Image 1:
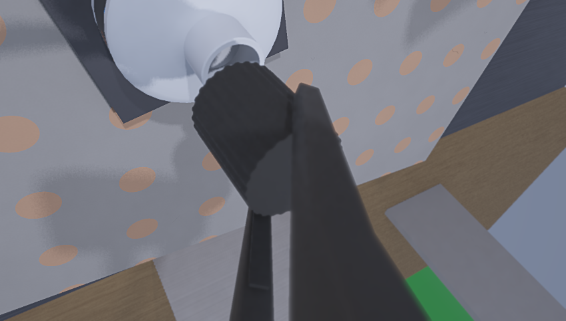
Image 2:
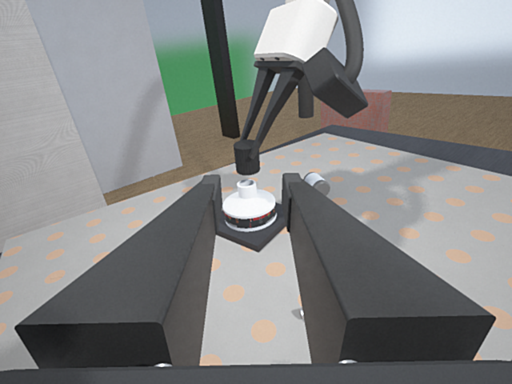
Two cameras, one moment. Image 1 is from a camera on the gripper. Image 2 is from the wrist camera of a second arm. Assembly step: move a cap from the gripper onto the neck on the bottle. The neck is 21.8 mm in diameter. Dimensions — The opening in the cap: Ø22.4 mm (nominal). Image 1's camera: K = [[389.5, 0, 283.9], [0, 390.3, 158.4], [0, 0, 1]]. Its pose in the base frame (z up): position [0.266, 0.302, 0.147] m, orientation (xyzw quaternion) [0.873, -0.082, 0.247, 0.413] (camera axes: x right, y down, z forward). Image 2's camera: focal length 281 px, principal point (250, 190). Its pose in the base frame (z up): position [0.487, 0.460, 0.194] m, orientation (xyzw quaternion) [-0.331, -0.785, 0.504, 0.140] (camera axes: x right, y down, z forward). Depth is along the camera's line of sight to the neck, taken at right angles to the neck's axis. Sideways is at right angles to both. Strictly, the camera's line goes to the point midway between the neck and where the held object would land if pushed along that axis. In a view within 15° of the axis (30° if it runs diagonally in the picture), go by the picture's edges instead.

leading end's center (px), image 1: (237, 105)
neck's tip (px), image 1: (234, 69)
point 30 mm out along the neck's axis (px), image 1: (282, 131)
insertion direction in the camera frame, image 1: [-0.50, -0.68, 0.54]
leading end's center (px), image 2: (248, 169)
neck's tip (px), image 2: (246, 183)
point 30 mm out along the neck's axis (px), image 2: (243, 158)
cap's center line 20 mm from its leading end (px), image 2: (246, 153)
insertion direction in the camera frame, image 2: [0.11, 0.88, 0.45]
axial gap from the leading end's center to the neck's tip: 14.4 mm
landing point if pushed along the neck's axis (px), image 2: (249, 181)
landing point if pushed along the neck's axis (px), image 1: (217, 77)
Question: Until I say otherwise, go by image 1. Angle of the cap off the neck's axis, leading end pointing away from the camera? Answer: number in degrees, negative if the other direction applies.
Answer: 4
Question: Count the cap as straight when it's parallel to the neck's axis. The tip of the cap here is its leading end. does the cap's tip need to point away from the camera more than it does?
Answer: no
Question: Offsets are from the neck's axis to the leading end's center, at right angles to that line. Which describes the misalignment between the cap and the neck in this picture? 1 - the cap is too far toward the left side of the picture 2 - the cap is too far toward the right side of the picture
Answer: 1
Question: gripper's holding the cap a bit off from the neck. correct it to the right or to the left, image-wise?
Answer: to the right
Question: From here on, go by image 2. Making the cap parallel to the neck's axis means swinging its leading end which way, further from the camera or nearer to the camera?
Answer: nearer
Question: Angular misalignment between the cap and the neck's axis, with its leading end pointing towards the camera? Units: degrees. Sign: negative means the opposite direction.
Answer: -5
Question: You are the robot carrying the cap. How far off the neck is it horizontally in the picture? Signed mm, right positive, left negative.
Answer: +4.2 mm
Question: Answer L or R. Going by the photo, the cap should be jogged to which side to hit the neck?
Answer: L
